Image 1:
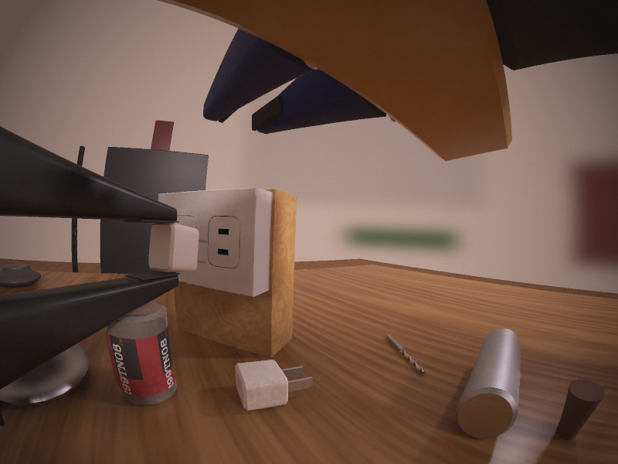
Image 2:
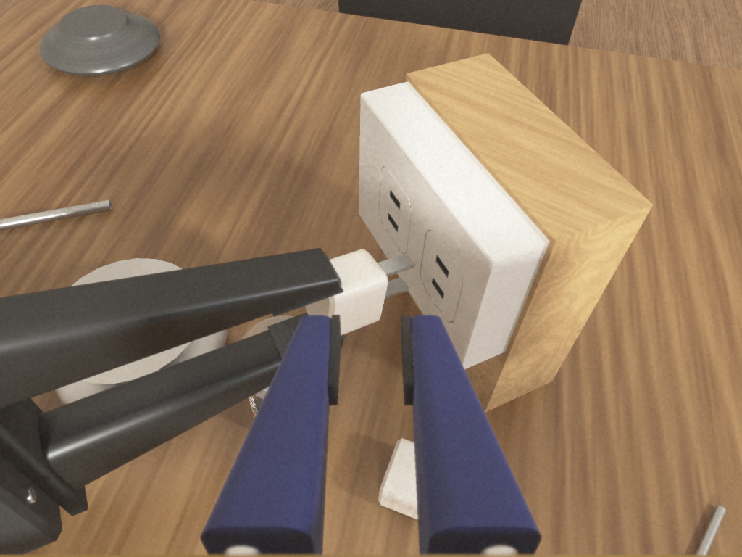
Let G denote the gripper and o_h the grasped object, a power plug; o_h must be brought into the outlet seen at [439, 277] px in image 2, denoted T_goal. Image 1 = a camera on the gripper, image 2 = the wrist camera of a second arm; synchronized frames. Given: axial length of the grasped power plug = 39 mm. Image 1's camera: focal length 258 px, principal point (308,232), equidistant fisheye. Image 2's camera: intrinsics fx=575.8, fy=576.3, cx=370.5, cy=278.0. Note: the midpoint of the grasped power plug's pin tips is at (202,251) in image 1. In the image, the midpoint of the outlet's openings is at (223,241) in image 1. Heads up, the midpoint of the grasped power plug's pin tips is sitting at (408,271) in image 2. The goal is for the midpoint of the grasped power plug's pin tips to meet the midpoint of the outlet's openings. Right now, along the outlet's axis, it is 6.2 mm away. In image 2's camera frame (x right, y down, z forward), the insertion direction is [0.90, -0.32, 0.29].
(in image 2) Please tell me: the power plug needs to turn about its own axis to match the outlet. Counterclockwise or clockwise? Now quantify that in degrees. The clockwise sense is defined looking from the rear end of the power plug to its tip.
clockwise, 2 degrees
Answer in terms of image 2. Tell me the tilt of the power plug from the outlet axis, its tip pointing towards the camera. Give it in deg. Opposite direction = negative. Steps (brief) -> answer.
Tip at (408,271)
30 mm back along its center line: (338,296)
If it were straight, that would be at (335,298)
The difference has a component of 3.1 px closer to the camera
At about 0.63 px/mm, that's 3.1 / 0.63 = 4.9 mm
Its rear end leans asin(4.9 / 30) = 9° that way, so its tip points farther from the camera
Answer: -9
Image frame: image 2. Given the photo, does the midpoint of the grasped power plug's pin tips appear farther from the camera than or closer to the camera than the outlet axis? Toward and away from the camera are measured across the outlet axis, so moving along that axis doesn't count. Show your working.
Image 2: tip at (408,271), outlet at (439,277)
Image 1: tip at (202,251), outlet at (223,241)
Let g be the gap along the axis, d the offset away from image 2's camera, and s the offset downward in image 2
s ≈ -6.0 mm
In image 2 it looks 10.4 mm out along the axis: 0.92 g + 0.39 d + 0.01 s = 10.4
In image 1 it looks 5.6 mm across the axis (down is positive): 0.77 d + 0.64 s = 5.6
Solving: g = 6.2 mm, d = 12.3 mm
Answer: farther
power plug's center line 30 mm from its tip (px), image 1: (170,247)
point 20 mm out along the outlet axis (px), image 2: (390,295)
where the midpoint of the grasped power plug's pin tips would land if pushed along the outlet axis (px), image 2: (422,266)
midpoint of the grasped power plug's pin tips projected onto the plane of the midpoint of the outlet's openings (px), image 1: (208,251)
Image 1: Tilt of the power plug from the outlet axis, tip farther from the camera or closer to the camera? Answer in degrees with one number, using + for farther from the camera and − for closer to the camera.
+6
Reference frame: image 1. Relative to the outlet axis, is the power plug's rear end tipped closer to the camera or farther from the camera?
closer
